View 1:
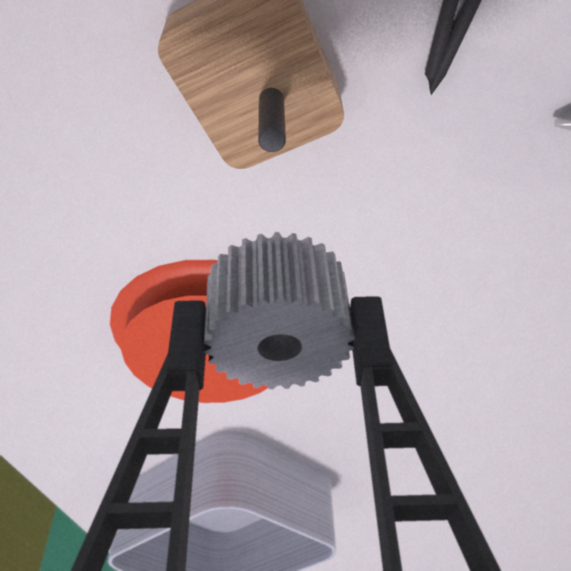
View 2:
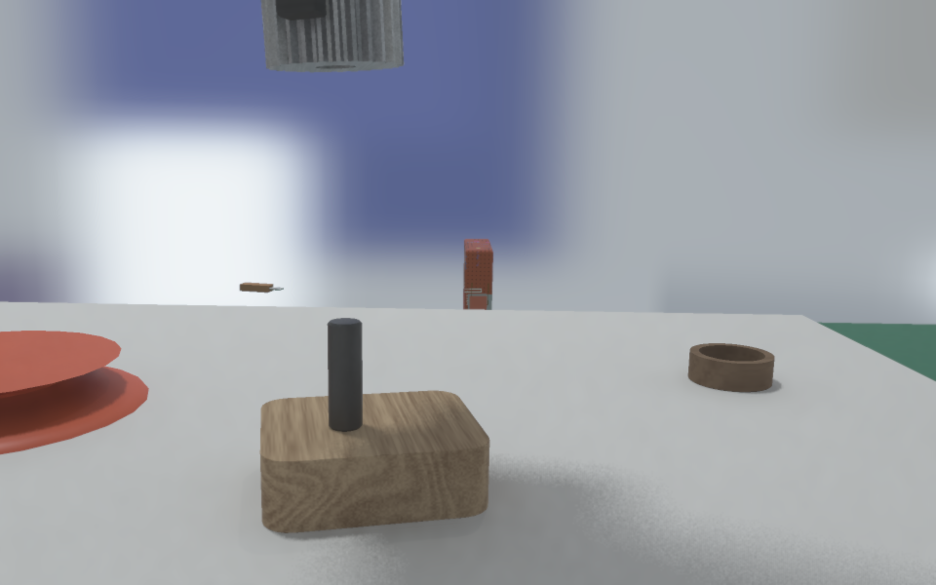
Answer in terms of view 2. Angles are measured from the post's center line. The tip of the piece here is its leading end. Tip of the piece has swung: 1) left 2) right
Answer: 2
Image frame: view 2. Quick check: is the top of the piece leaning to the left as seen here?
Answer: Yes.
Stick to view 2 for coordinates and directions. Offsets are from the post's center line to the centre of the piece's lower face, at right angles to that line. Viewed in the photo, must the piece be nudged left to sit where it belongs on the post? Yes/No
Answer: No
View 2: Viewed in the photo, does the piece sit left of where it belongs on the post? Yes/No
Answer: Yes
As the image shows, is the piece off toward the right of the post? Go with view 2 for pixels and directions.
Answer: No
